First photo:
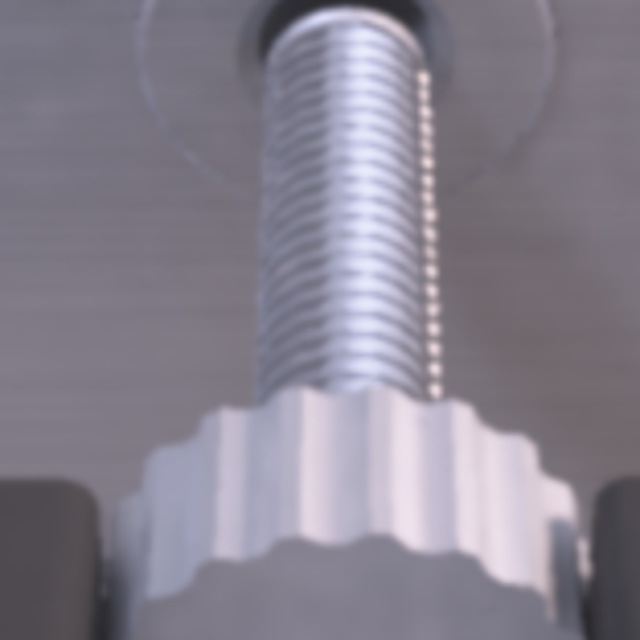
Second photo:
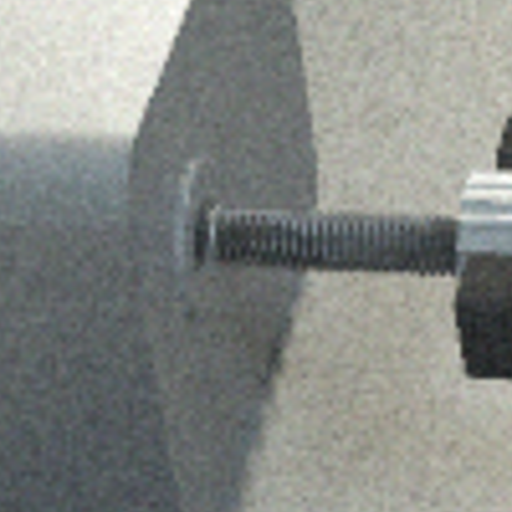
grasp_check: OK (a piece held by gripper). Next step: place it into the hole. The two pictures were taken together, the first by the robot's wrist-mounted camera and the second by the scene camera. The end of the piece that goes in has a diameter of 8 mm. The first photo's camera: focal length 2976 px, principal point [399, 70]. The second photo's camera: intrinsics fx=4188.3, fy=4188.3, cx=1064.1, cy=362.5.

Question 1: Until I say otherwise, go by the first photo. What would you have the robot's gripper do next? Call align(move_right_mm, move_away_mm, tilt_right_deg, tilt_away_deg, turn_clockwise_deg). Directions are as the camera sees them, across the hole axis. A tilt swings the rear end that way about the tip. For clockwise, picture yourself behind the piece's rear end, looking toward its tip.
align(0.0, 0.3, 0, 0, 0)
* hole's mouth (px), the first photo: [346, 58]
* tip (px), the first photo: [346, 70]
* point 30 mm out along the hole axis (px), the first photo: [347, 494]
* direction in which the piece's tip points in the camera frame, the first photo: [-0.02, -0.60, 0.80]
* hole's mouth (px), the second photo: [206, 238]
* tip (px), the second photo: [216, 237]
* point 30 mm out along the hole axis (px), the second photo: [441, 247]
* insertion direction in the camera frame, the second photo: [-1.00, -0.04, 0.06]
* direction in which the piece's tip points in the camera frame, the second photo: [-1.00, -0.04, 0.06]
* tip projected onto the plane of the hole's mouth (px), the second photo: [205, 236]
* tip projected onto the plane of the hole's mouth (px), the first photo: [346, 53]
